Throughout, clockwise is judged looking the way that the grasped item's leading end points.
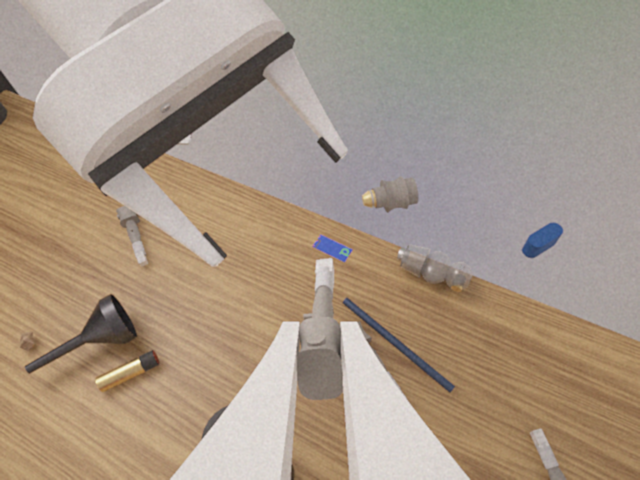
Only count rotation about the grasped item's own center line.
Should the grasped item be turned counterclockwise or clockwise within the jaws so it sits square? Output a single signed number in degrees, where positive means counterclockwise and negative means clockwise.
-8
